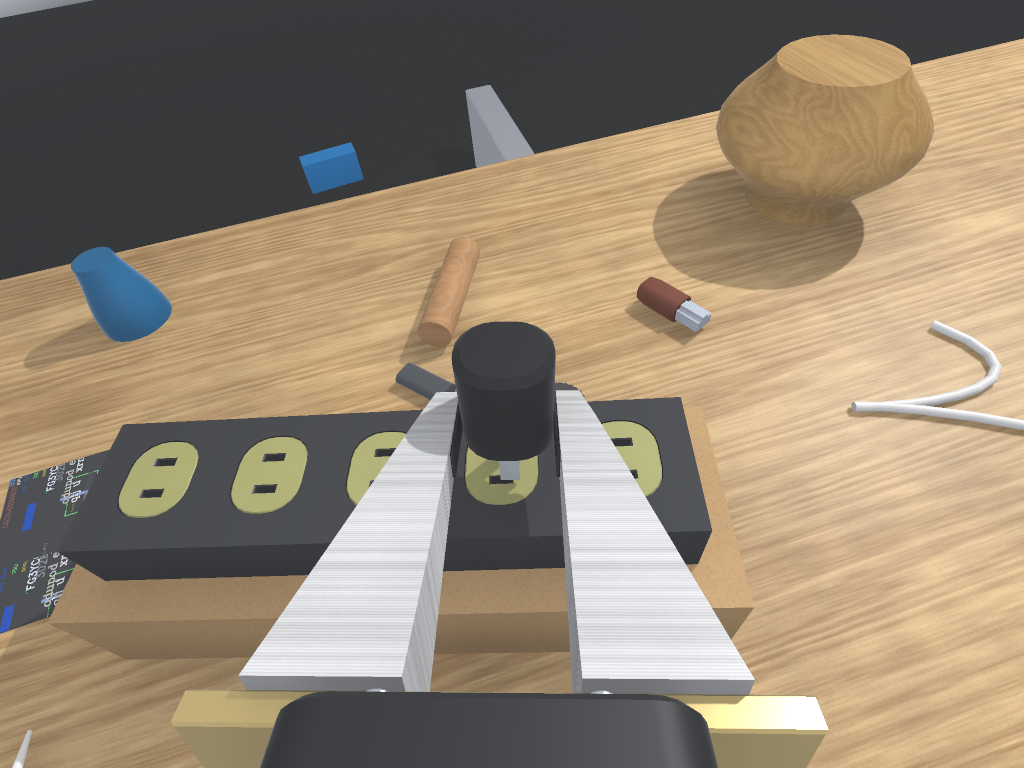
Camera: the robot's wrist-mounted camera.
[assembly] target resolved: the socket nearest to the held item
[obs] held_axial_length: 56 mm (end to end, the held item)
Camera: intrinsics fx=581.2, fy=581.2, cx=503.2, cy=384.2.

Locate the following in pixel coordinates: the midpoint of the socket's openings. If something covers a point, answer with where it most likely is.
(501, 463)
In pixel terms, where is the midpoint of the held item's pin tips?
(510, 462)
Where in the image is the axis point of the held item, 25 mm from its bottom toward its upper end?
(507, 418)
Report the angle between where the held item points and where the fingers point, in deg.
74
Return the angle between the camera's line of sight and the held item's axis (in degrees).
32
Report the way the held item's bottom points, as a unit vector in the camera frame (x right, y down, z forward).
[0.04, 0.63, 0.77]
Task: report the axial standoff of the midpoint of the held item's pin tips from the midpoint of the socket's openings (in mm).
1.5
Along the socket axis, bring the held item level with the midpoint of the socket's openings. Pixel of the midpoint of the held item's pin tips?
(511, 464)
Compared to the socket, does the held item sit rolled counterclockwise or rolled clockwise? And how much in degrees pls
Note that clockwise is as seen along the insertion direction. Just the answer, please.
1 degree clockwise
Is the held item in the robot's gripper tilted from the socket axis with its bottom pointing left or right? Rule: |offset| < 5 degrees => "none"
none
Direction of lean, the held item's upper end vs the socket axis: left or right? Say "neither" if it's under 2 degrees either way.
Right
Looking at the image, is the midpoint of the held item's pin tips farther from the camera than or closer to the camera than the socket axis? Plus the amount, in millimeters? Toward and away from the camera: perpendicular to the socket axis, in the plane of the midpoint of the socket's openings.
1.1 mm closer
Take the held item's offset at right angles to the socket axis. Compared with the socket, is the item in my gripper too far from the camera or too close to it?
It's too close to the camera.
